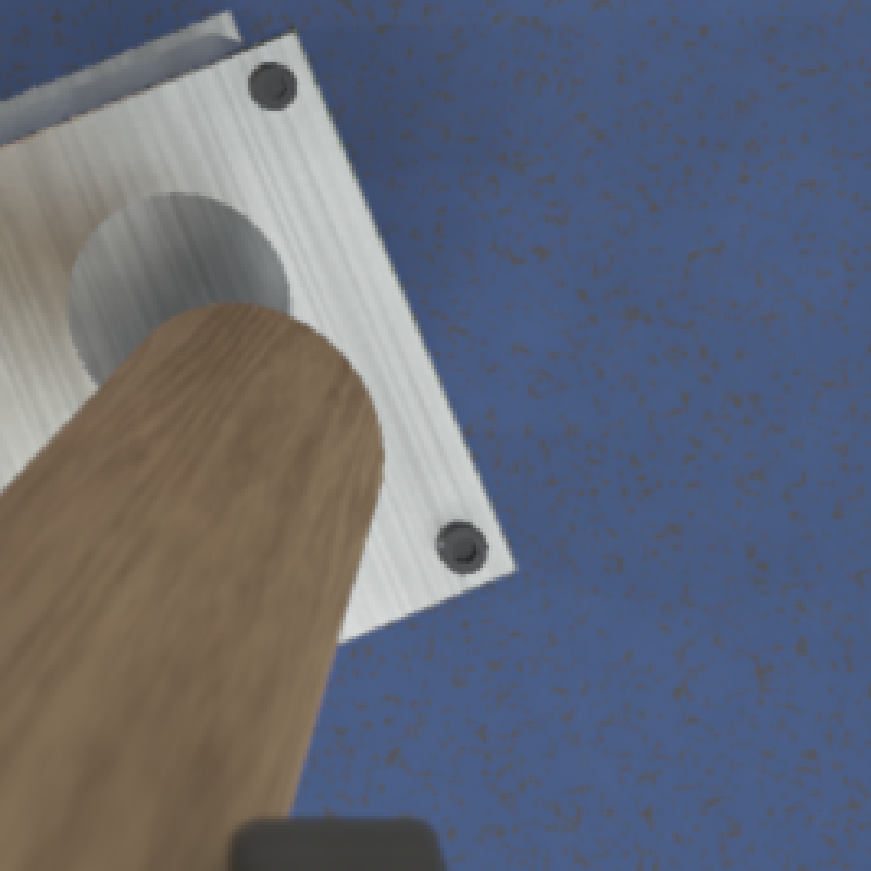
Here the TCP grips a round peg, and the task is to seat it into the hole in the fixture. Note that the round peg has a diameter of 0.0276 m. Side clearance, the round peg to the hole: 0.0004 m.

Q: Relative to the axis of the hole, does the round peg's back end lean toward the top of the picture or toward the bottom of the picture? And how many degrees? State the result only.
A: 0°
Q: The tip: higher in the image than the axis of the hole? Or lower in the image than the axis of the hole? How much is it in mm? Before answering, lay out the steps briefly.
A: Tip at [243, 443], hole at [179, 307]
Gap along the axis ≈ 48.5 mm
Pushed straight in, it lands at [178, 340]
Its miss has a component of 32.7 px toward the bottom of the picture
Scale that way ≈ 8.2 px/mm
Offset = 32.7 / 8.2 = 4.0 mm
Final answer: lower, 4.0 mm
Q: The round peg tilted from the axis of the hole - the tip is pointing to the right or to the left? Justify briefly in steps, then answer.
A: Tip at [243, 443]
50 mm back along its center line: [145, 614]
If it were straight, that would be at [356, 622]
The difference has a component of 205.4 px to the left
At about 13.34 px/mm, that's 205.4 / 13.34 = 15.4 mm
Its back end leans asin(15.4 / 50) = 18° that way, so its tip points to the right
Final answer: right
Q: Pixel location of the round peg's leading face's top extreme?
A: [240, 303]
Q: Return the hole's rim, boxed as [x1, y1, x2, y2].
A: [66, 192, 292, 423]
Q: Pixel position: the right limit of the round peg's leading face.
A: [384, 455]
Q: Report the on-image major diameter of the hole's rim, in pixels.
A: 231 px
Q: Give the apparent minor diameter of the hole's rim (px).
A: 223 px
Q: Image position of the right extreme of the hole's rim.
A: [292, 307]
